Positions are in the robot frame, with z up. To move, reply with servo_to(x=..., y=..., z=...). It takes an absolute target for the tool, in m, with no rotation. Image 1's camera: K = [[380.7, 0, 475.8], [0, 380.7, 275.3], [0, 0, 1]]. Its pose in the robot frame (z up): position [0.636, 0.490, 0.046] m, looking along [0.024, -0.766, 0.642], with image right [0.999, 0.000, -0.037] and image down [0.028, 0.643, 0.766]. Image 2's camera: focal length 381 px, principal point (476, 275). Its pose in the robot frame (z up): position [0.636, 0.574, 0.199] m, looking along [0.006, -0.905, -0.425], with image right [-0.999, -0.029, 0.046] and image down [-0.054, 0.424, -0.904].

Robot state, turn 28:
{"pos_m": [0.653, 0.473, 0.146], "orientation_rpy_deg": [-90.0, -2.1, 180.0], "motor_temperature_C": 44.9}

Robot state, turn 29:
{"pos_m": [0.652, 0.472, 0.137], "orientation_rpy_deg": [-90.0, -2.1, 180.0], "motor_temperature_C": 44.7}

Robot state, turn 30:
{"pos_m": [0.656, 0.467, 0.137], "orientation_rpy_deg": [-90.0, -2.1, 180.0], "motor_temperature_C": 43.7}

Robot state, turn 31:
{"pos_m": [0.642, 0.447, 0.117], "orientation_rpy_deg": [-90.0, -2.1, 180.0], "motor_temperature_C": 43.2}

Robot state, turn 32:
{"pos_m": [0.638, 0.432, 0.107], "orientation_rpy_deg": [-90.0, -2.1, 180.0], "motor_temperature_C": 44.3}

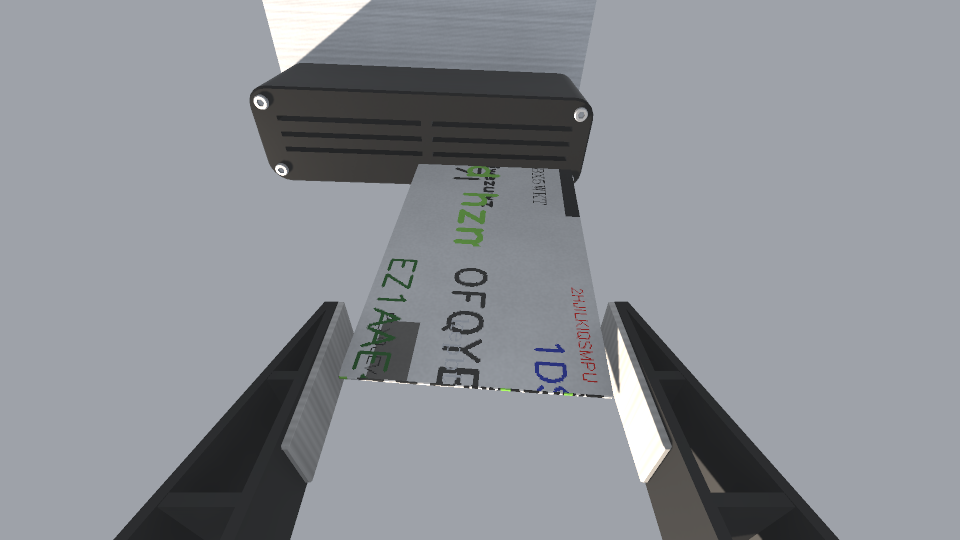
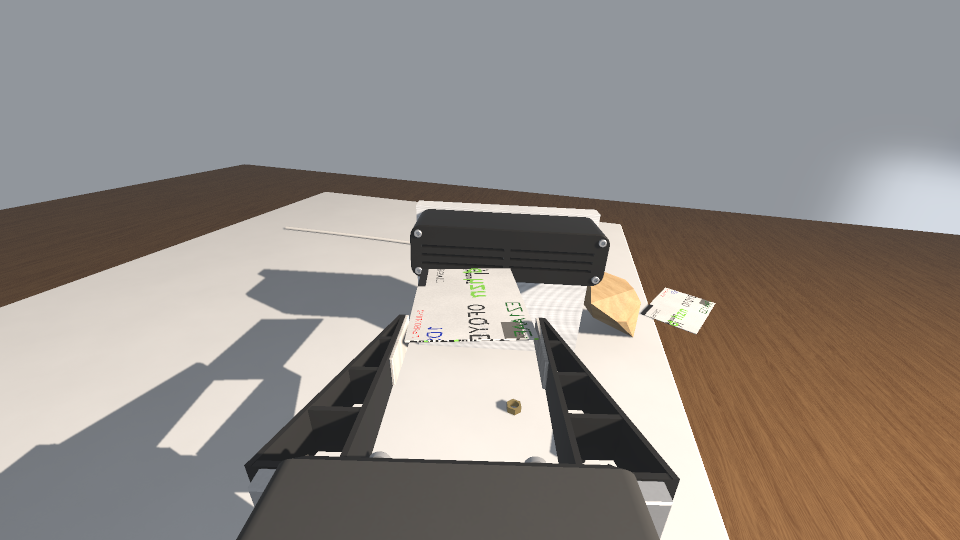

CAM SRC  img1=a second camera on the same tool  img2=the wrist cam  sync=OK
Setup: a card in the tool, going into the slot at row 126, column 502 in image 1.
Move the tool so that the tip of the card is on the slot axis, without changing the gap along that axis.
servo_to(x=0.642, y=0.432, z=0.100)

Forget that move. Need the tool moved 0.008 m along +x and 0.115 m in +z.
servo_to(x=0.646, y=0.432, z=0.222)

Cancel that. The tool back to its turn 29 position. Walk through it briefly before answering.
Now at [0.638, 0.432, 0.107]
Move by [0.014, 0.040, 0.030]
x: 0.638 + 0.014 = 0.652
y: 0.432 + 0.040 = 0.472
z: 0.107 + 0.030 = 0.137
So: servo_to(x=0.652, y=0.472, z=0.137)
